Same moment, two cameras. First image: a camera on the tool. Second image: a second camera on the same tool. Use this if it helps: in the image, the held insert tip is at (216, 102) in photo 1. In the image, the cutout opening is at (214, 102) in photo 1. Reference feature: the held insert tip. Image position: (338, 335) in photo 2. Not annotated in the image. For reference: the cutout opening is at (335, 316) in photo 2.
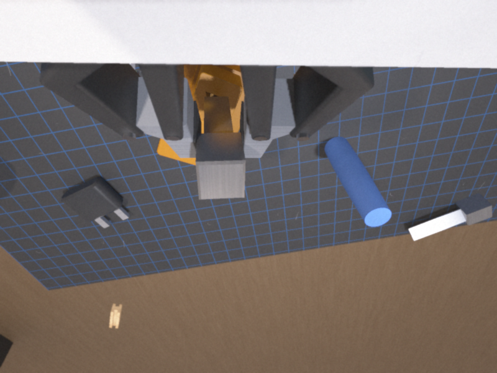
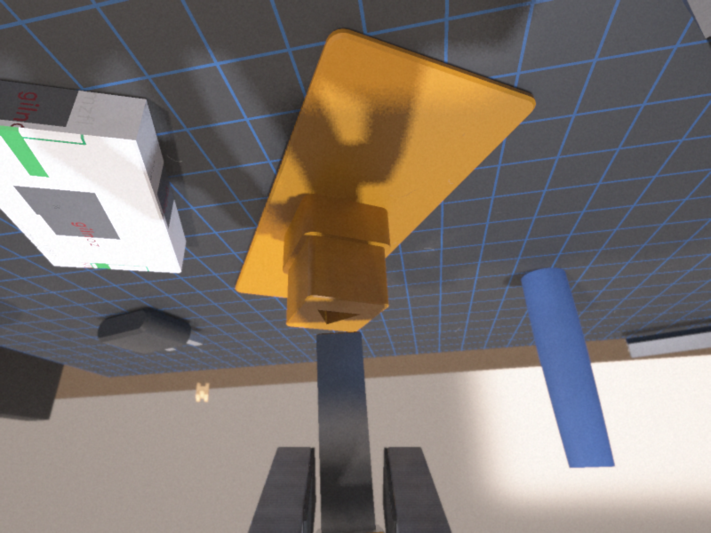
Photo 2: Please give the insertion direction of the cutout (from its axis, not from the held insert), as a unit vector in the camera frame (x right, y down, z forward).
[-0.03, -0.90, 0.44]
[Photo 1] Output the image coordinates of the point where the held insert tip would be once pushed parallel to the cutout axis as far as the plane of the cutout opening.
(216, 97)
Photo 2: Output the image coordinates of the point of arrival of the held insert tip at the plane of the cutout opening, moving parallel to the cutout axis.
(338, 313)
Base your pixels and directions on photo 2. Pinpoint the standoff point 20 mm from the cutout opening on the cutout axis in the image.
(336, 379)
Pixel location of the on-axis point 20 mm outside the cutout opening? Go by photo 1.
(214, 117)
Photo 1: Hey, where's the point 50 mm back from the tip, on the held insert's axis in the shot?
(219, 148)
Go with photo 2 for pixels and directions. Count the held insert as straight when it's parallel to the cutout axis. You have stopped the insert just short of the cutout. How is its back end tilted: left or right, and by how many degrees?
Right, 2°
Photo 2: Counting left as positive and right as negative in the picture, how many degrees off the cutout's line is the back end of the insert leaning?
-2°
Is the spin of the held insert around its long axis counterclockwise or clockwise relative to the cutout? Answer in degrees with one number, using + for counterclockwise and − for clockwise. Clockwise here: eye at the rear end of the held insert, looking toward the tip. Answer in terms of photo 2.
21
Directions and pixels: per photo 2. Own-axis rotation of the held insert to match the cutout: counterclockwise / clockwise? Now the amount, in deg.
clockwise, 21°
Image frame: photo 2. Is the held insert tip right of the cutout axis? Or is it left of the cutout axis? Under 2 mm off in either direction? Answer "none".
none
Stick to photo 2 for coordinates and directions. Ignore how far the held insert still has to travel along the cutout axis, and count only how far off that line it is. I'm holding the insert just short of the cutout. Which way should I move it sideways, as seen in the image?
Left.
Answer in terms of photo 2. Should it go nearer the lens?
No
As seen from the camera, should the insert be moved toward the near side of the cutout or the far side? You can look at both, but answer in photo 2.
far
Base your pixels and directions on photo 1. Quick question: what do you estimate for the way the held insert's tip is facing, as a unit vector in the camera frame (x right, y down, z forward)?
[-0.09, -0.63, 0.77]
